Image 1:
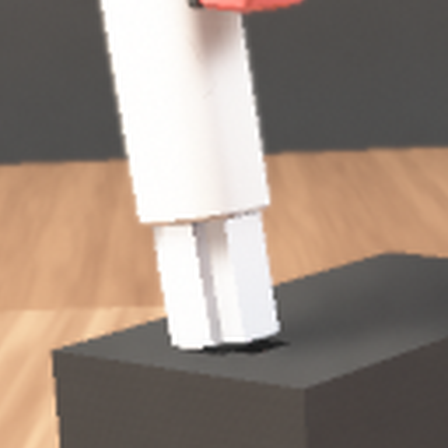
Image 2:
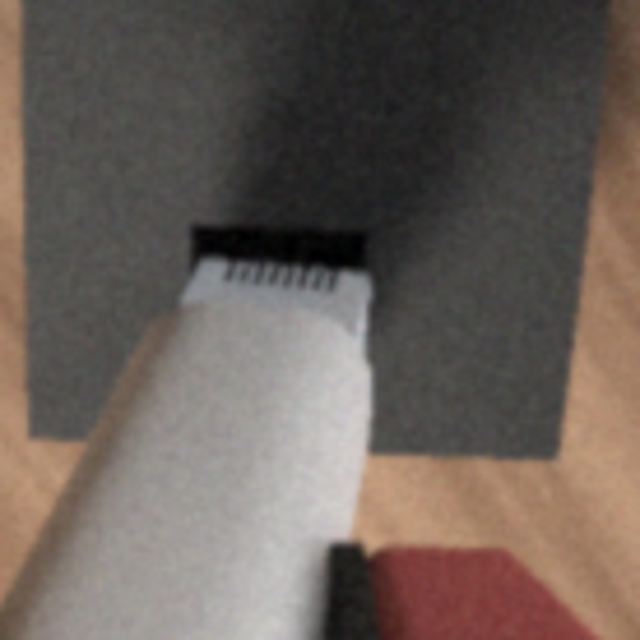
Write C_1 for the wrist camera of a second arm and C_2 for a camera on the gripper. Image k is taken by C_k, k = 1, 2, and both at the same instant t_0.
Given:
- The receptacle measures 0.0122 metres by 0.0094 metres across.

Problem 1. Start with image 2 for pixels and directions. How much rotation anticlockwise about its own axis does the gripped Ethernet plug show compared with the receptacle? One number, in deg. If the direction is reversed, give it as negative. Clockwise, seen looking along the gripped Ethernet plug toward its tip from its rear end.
0
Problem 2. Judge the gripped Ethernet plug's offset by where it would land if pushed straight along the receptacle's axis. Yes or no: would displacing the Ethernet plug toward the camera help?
Yes
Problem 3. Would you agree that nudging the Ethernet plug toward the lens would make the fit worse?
No
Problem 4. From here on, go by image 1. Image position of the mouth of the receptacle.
x=234, y=343
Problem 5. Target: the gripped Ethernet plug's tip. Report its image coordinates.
x=225, y=339
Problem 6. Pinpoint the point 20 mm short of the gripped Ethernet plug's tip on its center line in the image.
x=198, y=174
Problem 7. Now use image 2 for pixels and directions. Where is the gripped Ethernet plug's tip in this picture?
x=283, y=309
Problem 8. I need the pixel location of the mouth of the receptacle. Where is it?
x=277, y=275
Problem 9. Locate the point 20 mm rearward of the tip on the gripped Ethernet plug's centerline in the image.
x=239, y=438
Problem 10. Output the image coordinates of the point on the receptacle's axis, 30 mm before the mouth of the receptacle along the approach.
x=279, y=486
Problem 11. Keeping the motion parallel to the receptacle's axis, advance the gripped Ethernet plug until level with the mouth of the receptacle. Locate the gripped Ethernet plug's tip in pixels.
x=283, y=304
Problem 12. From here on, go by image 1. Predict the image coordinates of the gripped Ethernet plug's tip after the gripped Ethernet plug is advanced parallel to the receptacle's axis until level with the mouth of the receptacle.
x=226, y=347
